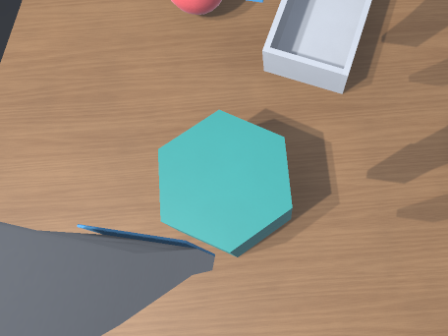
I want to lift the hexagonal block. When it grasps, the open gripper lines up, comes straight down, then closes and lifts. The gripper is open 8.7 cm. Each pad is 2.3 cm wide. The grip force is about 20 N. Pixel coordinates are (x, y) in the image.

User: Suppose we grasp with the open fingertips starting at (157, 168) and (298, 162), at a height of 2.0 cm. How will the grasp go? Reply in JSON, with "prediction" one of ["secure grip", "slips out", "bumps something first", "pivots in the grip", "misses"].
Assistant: {"prediction": "secure grip"}
